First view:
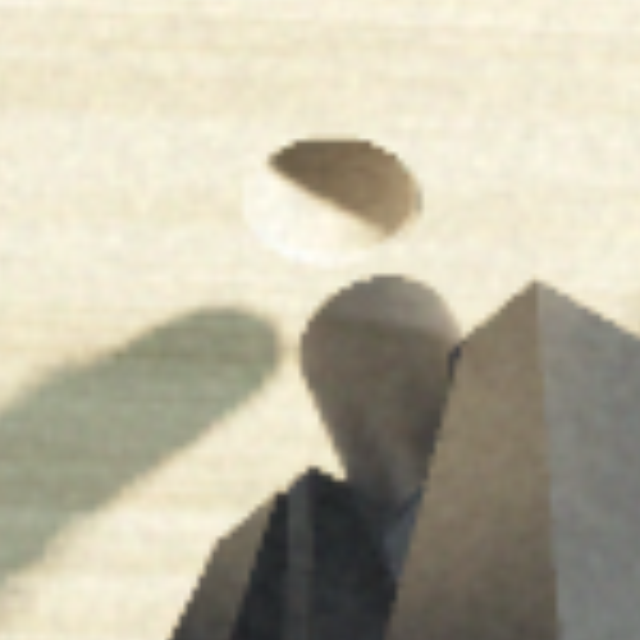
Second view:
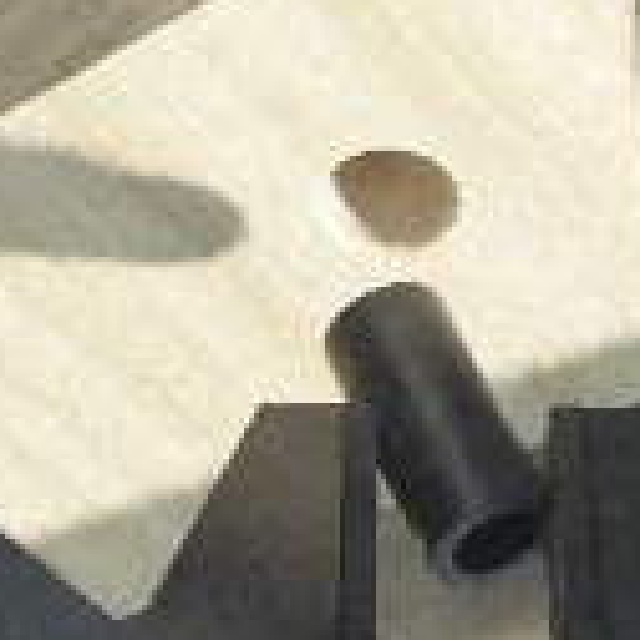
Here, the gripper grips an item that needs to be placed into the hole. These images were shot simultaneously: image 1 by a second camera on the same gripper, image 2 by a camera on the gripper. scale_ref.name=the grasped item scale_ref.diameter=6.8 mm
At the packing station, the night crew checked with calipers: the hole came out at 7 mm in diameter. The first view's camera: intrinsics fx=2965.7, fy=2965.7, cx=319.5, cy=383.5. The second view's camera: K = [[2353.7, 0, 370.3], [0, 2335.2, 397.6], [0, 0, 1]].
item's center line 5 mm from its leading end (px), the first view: (408, 409)
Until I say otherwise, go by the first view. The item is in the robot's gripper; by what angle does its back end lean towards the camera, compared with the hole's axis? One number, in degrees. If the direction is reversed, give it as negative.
17
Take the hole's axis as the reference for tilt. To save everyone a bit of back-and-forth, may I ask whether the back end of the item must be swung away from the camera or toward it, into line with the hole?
Away
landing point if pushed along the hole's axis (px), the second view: (386, 237)
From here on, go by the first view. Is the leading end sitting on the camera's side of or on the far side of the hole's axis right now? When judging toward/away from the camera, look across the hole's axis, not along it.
far side
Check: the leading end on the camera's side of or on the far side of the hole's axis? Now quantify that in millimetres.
far side, 2 mm
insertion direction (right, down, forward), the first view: [0.01, -0.74, 0.67]
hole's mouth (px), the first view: (332, 202)
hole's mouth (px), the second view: (387, 202)
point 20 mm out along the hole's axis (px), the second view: (385, 495)
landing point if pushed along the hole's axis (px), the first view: (378, 229)
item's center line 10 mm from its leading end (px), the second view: (458, 471)
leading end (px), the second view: (385, 330)
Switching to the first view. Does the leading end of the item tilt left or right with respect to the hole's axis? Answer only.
left
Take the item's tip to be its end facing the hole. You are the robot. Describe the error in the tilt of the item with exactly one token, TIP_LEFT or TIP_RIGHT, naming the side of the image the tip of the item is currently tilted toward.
TIP_LEFT
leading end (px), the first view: (378, 347)
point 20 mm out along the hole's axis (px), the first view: (326, 572)
